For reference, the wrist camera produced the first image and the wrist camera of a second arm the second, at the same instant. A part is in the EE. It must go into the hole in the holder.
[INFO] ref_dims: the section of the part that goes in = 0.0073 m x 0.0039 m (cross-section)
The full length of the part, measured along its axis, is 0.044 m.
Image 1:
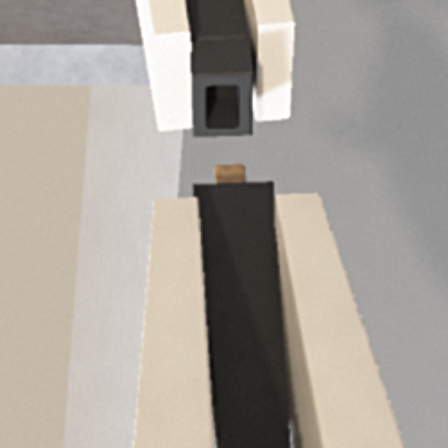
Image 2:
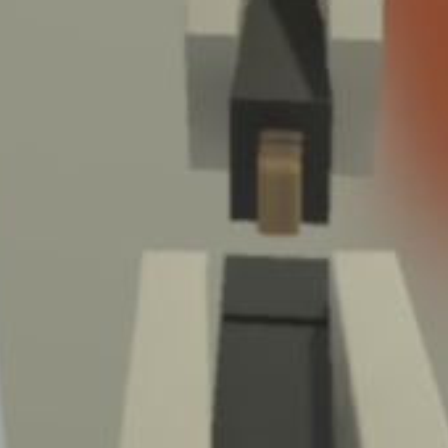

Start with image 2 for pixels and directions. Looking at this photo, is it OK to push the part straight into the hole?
Yes. It's lined up and straight, so push it straight in.
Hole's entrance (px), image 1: [222, 107]
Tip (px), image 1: [229, 183]
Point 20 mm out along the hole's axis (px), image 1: [233, 223]
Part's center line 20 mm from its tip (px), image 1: [242, 323]
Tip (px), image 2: [278, 204]
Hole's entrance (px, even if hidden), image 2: [275, 311]
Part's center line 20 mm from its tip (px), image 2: [282, 80]
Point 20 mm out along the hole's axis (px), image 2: [280, 162]
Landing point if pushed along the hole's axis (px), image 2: [275, 311]
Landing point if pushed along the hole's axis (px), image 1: [222, 107]
